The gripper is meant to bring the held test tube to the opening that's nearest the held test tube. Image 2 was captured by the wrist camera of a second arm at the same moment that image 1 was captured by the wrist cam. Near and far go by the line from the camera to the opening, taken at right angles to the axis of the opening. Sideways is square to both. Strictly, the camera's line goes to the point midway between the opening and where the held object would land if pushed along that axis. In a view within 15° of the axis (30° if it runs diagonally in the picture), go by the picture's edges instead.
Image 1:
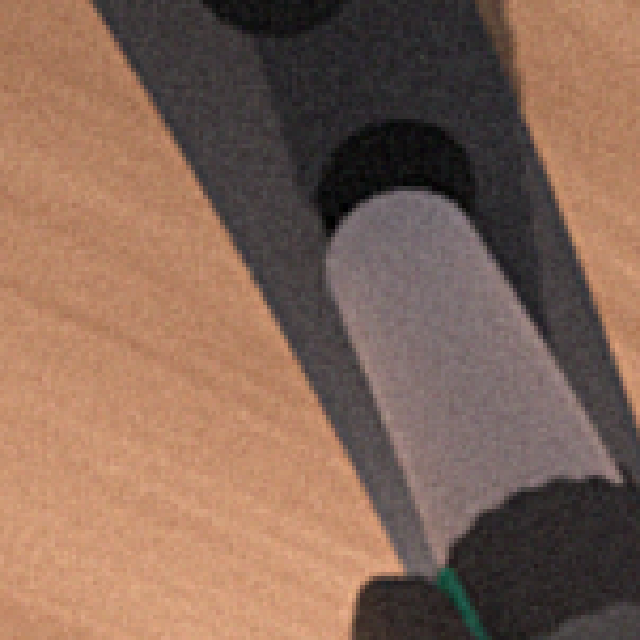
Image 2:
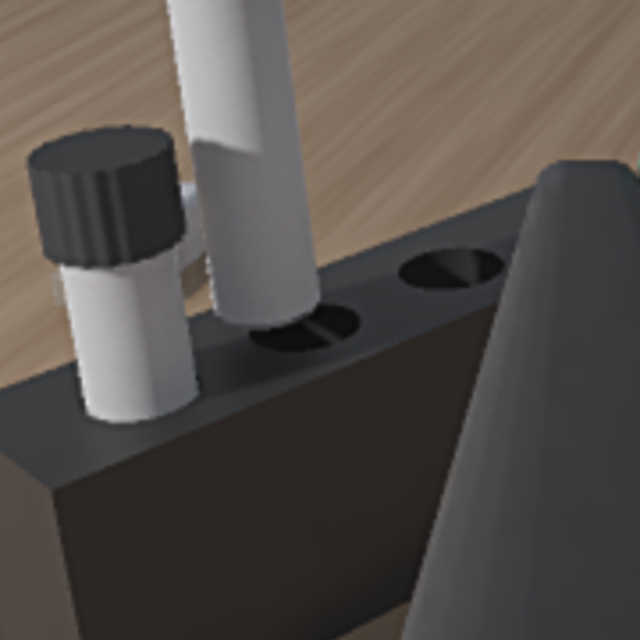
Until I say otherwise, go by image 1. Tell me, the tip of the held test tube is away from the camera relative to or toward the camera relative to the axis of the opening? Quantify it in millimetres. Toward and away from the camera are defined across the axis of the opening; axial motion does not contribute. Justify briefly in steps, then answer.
Image 1: leading end at (400, 256), opening at (397, 195)
Image 2: leading end at (267, 308), opening at (305, 326)
Let g be the gap along the axis, d the offset away from image 1's camera, and s the offset to the right in image 1
s ≈ -2.6 mm
In image 1 it looks 5.0 mm out along the axis: 0.47 g + 0.88 d + 0.02 s = 5.0
In image 2 it looks 3.1 mm out along the axis: 0.91 g - 0.24 d - 0.33 s = 3.1
Solving: g = 3.5 mm, d = 3.9 mm
=> away, 3.9 mm
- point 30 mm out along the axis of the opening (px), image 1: (490, 362)
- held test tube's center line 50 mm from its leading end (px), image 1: (571, 615)
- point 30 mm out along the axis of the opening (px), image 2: (278, 115)
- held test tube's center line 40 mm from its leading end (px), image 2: (227, 18)
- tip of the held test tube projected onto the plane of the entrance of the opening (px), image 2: (271, 331)
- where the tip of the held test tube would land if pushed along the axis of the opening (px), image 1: (391, 240)
